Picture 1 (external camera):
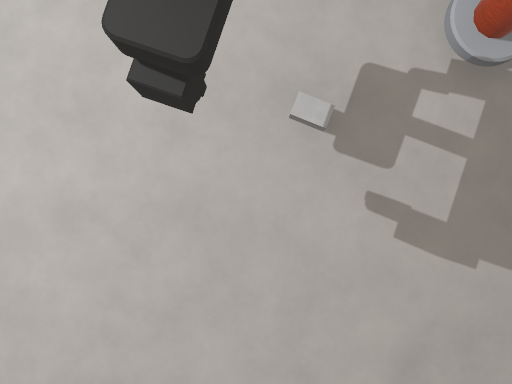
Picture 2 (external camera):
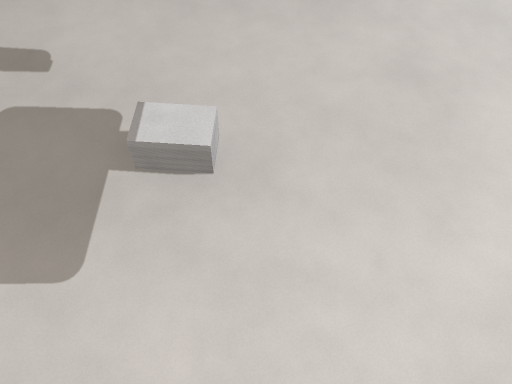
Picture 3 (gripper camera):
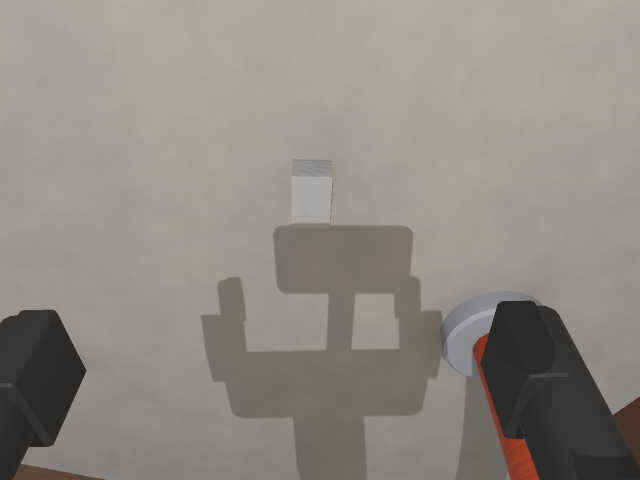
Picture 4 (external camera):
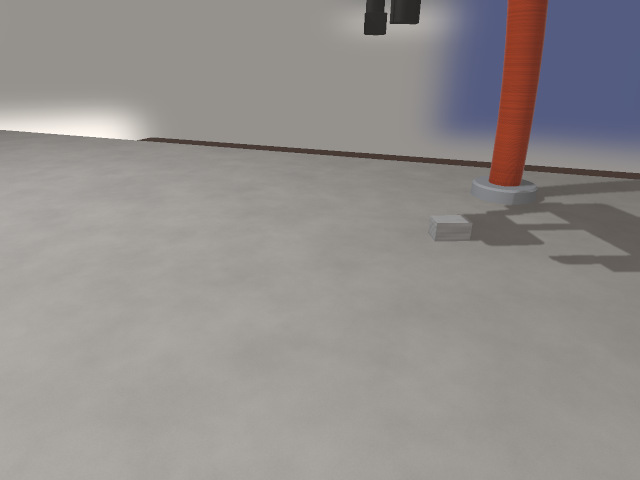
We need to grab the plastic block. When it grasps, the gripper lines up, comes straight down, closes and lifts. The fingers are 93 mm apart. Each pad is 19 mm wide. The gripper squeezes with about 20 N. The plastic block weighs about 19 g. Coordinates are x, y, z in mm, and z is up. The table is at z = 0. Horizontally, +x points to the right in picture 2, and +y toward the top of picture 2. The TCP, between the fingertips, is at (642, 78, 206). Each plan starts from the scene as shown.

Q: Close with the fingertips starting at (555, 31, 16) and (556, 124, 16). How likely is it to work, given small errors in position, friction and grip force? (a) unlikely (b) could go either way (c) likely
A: c

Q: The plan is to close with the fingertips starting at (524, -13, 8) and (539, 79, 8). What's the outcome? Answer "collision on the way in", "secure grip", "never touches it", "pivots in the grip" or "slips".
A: collision on the way in

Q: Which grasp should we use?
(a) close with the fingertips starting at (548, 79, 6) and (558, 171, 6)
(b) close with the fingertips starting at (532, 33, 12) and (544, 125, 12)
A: (b)

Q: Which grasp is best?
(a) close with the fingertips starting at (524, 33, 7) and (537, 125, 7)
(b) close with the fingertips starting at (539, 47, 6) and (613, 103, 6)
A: (a)

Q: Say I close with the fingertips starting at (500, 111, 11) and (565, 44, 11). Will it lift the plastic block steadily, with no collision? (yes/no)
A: no

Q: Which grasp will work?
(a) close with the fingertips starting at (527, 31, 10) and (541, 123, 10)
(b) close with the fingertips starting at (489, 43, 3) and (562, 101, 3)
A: (a)

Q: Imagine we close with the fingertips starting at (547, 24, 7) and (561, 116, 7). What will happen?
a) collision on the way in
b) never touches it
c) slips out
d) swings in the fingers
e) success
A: e

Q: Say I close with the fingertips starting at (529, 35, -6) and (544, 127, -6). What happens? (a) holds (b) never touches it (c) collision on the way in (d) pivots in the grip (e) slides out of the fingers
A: c
